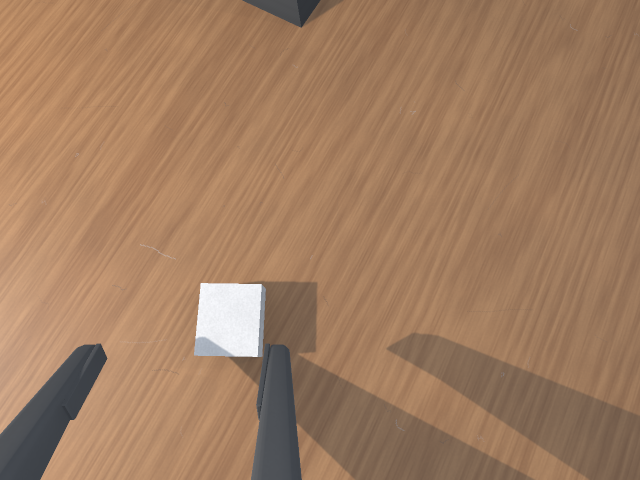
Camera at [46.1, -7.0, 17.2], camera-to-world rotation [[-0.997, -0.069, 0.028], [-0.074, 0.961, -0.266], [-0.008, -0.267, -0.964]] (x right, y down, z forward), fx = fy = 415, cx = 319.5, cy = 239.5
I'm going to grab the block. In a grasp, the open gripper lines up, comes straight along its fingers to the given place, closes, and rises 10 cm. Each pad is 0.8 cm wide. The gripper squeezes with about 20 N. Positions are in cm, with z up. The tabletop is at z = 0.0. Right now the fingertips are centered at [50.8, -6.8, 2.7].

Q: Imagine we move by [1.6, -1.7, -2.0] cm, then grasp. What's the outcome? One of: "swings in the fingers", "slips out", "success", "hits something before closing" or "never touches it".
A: hits something before closing

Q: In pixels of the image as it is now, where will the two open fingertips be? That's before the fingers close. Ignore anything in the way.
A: [100, 303] and [238, 303]

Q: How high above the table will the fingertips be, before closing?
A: 0.7 cm

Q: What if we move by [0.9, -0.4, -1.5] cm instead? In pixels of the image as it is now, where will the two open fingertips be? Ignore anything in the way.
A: [104, 338] and [249, 338]

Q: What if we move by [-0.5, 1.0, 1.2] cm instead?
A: [94, 385] and [274, 385]

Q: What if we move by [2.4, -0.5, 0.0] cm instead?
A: [39, 330] and [198, 330]

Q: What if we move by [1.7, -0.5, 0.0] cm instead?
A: [61, 332] and [219, 332]

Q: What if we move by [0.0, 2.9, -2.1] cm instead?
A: [117, 431] and [265, 432]

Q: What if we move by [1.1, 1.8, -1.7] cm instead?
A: [89, 399] and [238, 399]

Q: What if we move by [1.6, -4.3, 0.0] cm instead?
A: [87, 226] and [235, 226]
